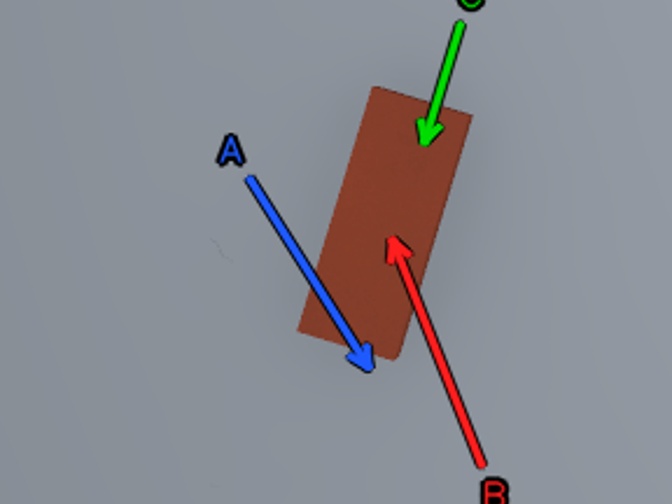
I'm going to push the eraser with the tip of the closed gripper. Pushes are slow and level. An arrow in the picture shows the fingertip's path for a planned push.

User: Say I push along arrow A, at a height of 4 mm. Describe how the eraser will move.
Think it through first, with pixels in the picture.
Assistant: The push goes from (250, 179) to (368, 367).
In the picture, it goes mostly down.
The center of mass is at (386, 221).
The push's line passes left of the center of mass.
Pushing down, left of the center of mass, turns it counterclockwise.
Answer: It slides, and turns counterclockwise by about 40° (seen from above).
